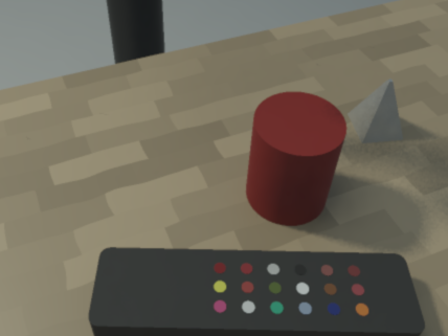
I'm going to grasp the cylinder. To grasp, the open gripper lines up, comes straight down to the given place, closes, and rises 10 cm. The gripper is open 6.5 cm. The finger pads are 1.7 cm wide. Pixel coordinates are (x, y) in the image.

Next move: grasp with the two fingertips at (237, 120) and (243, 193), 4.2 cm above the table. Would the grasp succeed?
No.
